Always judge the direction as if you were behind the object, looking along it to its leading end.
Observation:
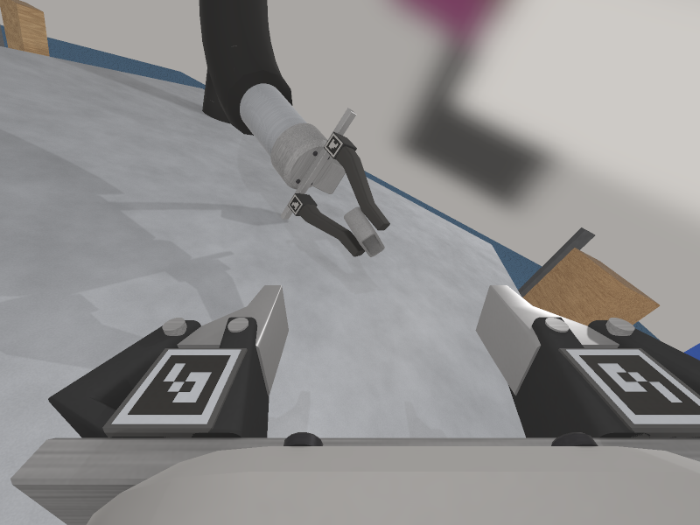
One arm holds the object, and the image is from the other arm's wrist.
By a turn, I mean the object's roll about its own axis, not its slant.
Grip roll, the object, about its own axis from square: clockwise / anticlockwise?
anticlockwise
